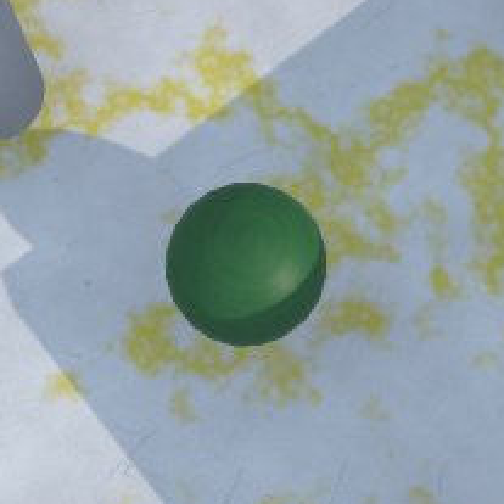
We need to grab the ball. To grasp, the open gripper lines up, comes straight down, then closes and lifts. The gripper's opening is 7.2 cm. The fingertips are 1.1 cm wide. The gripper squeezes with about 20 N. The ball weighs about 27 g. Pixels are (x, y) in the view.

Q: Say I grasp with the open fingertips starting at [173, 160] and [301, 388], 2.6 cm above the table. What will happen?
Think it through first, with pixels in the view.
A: Way in: clear.
The fingers overlap it by 1.8 cm from their tips.
Width at the pads: 4.2 cm
Once gripped, the pads press on it about 10° from head-on.
Weight: about 27 g
Center of mass: [245, 266], 0.4 cm horizontally from the middle of where it's gripped
The pads can hold that.
Answer: It's held firmly, and lifts cleanly.
